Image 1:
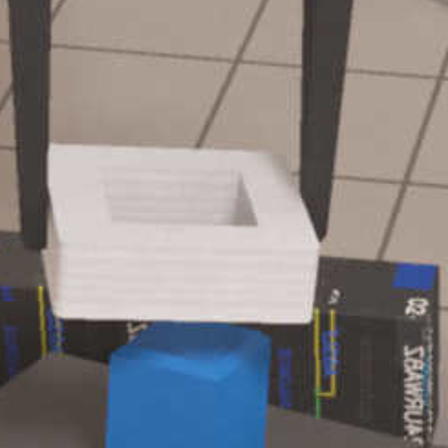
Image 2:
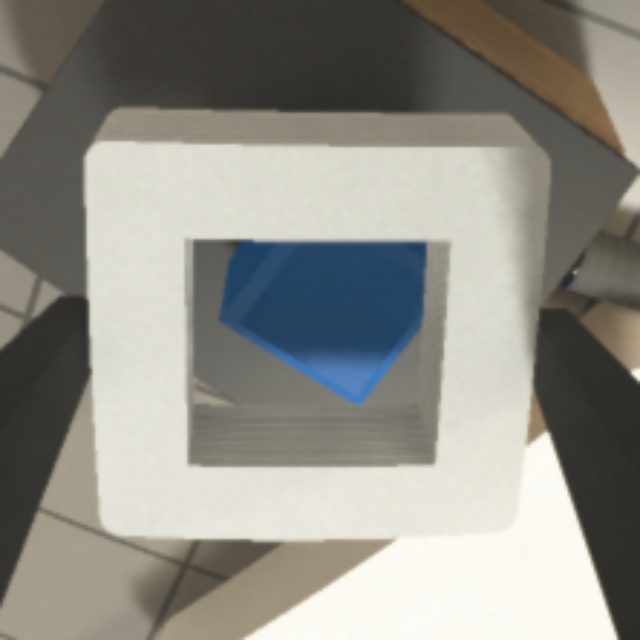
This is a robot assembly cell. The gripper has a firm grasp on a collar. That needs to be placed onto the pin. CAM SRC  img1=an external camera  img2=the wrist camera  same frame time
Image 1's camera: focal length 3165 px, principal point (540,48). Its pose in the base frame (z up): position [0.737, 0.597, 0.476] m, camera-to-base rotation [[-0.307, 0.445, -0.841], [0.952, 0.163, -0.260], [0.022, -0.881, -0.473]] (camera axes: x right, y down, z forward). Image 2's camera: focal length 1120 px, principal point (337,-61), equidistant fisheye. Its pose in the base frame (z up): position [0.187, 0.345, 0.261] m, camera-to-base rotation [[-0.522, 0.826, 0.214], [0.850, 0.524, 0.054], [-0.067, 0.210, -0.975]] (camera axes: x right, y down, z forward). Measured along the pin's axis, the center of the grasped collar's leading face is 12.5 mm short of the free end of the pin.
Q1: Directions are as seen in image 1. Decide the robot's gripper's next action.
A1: Roll the collar 33° clockwise, as seen from its back end. Shift the collar 5 mm right and 5 mm to the near side. Then guide it straight on.
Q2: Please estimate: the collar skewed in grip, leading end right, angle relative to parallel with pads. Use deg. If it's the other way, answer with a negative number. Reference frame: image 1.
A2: -3
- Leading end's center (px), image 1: (170,268)
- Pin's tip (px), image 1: (192,337)
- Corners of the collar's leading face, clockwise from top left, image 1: (35,214), (276,221), (313,324), (53,318)
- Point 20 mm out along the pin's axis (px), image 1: (197,243)
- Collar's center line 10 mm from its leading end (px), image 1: (174,221)
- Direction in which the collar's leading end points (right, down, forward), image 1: [-0.12, 0.94, 0.33]
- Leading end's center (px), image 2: (309,305)
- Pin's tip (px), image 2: (339,307)
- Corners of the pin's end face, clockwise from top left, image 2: (320,212), (439,288), (356,395), (238,323)
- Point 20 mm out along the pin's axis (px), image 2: (345,370)
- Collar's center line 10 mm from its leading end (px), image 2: (313,339)
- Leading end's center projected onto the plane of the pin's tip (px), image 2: (307,270)
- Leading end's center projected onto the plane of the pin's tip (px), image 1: (167,326)
